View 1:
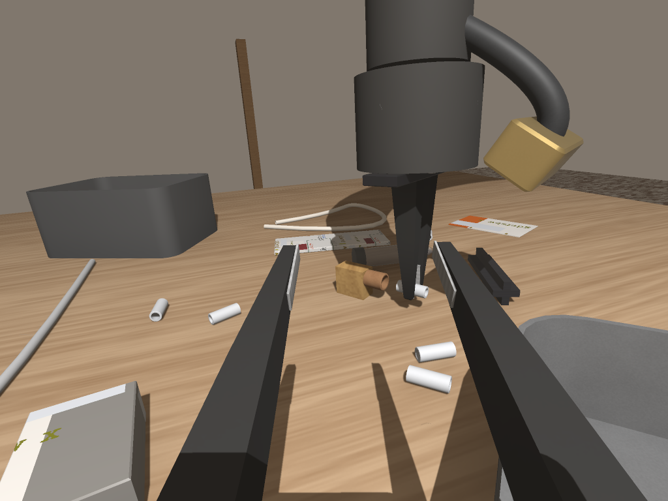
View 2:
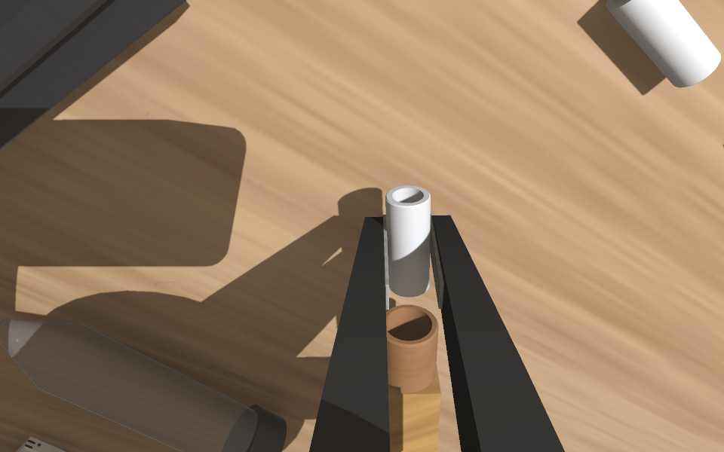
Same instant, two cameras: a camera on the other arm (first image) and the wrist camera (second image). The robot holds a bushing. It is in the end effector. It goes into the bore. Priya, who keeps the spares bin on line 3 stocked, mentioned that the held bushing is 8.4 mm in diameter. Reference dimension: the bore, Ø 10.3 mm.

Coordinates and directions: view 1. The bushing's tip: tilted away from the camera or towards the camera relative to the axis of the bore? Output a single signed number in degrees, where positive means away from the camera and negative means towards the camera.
-2
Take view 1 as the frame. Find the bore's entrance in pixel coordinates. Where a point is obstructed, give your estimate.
(384, 282)
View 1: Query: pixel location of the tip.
(398, 285)
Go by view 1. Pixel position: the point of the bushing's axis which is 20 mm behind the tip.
(425, 292)
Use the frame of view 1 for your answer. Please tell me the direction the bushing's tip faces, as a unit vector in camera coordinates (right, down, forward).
[-0.81, -0.17, 0.56]
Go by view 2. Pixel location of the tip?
(409, 284)
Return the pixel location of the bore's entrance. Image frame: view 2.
(408, 323)
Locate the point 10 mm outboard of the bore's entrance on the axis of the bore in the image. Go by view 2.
(408, 288)
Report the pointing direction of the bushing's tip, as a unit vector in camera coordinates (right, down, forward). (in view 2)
[0.06, 0.85, 0.53]
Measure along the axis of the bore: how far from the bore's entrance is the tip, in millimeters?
11 mm
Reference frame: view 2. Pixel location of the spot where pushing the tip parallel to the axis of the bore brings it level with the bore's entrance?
(408, 323)
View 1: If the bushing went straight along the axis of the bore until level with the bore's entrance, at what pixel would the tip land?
(384, 282)
